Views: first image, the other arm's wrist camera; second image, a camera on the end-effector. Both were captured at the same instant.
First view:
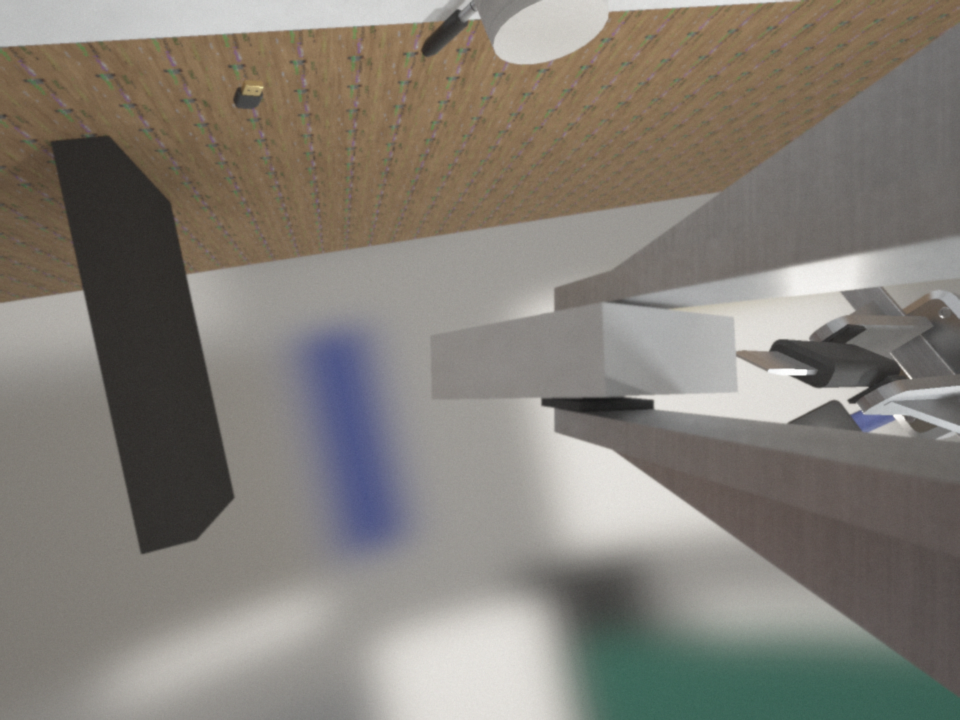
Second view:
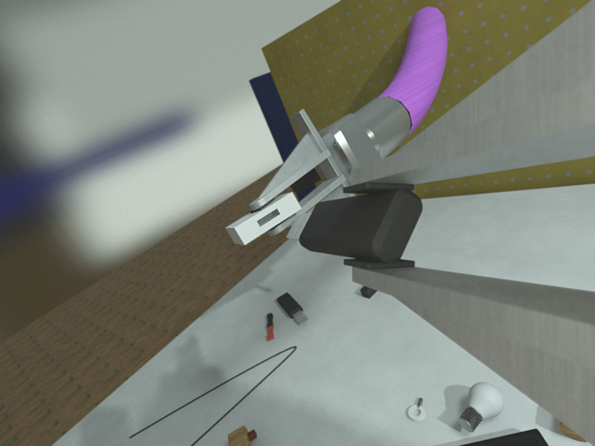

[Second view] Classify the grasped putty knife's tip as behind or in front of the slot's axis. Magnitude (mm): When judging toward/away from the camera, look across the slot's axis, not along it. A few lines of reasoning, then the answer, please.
The second view: tip at (292,226), slot at (268,217)
The first view: tip at (749,361), slot at (629,364)
Let g be the gap along the axis, d the offset away from the second view's camera, and s the offset downward in the second view
s ≈ 6.5 mm
In the second view it looks 12.5 mm out along the axis: 0.28 g + 0.96 d - 0.04 s = 12.5
In the first view it looks 36.6 mm out along the axis: 0.63 g + 0.65 d - 0.42 s = 36.6
Solving: g = 69.7 mm, d = -7.0 mm
Final answer: 7.0 mm in front
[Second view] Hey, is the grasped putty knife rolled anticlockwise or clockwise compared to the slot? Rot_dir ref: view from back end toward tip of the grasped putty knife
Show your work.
Across its tip, its midline runs from (286,237) to (298,215)
Matched to the slot, that would run from (282,233) to (302,220)
So it's rolled about 29° anticlockwise
Final answer: Anticlockwise
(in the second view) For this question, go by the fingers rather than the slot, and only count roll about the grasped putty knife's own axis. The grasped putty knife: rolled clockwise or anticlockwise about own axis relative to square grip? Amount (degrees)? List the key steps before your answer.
Across its tip, its midline runs from (286,237) to (298,215)
Square in the fingers, that would run from (292,238) to (292,214)
So it's rolled about 30° clockwise
Final answer: 30° clockwise
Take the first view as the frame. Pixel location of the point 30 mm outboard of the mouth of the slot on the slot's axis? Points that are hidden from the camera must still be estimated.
(704,366)
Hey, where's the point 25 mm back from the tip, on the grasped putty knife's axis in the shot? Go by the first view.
(787,362)
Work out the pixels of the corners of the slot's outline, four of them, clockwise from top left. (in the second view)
(256,221), (277,208), (280,214), (260,226)
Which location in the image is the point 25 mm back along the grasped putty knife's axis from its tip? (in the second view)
(310,226)
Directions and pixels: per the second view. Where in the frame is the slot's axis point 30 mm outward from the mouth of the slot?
(281,216)
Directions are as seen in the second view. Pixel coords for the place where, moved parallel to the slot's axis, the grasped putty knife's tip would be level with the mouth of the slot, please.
(259,226)
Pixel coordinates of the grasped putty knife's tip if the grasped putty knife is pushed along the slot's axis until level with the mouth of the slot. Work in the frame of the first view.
(599,357)
